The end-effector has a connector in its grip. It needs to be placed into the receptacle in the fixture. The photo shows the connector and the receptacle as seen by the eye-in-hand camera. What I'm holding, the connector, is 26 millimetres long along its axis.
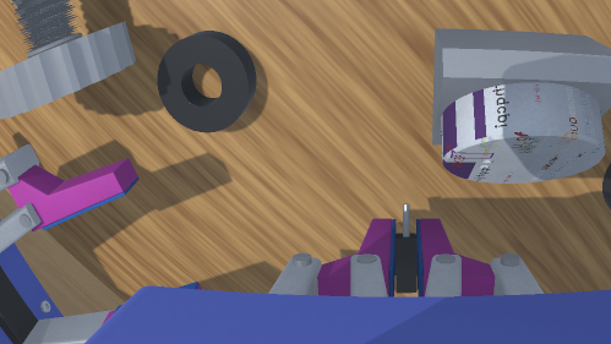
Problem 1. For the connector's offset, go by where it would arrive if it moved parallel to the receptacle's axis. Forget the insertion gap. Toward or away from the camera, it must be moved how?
Toward the camera

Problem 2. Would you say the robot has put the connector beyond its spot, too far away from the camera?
Yes

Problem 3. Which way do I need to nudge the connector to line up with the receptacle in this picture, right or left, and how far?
Right, 22.9 mm

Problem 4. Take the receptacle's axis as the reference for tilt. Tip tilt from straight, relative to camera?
17° toward the camera.
